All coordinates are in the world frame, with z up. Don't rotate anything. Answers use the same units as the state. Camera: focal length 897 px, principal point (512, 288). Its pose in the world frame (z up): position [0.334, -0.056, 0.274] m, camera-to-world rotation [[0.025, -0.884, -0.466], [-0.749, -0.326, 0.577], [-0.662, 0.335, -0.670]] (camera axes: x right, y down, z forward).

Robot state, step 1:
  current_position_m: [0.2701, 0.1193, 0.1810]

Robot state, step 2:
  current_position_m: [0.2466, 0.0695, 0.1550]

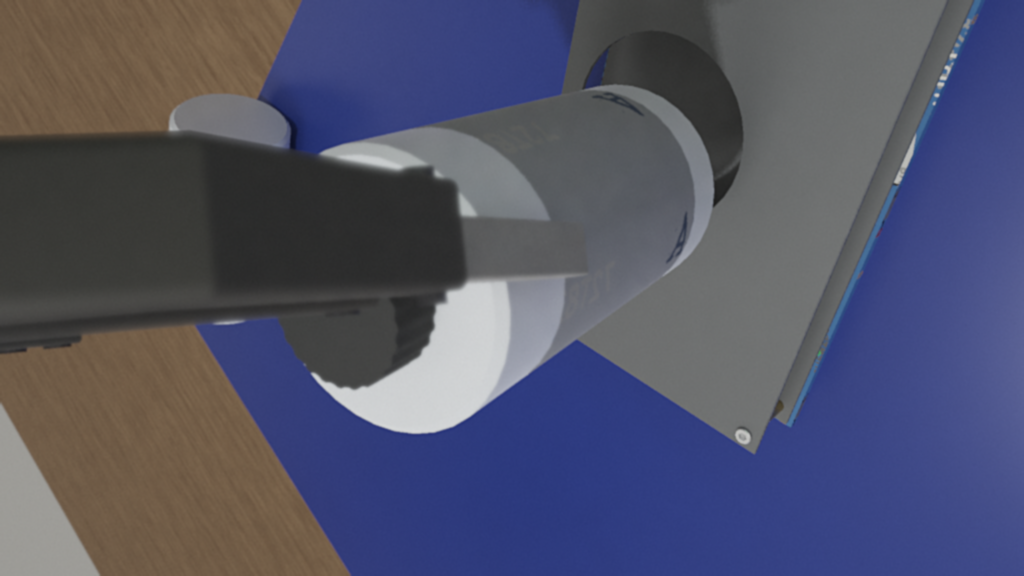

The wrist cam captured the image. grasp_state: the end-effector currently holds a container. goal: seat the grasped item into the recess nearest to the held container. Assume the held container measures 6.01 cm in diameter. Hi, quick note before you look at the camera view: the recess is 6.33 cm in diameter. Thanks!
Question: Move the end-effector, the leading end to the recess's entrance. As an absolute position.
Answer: [0.2554, 0.0770, 0.1260]
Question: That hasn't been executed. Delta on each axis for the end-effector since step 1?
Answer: [-0.0235, -0.0498, -0.0260]
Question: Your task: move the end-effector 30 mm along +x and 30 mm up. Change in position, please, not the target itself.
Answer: [0.0300, 0.0000, 0.0300]
